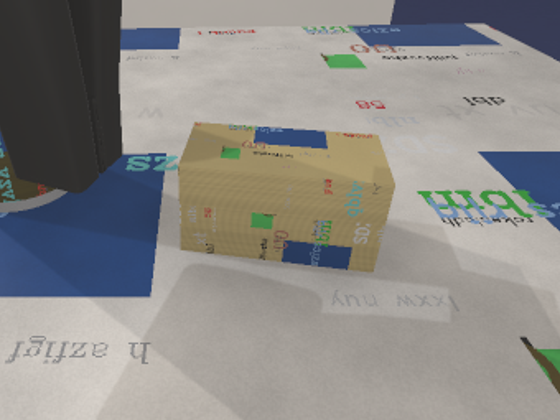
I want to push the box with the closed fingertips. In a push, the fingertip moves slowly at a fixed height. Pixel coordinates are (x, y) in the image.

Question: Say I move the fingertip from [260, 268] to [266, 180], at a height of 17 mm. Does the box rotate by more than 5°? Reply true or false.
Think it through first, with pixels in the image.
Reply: In the image, it goes mostly up.
The center of mass is at [278, 192].
The push's line passes left of the center of mass.
Pushing up, left of the center of mass, turns it clockwise.
Answer: true
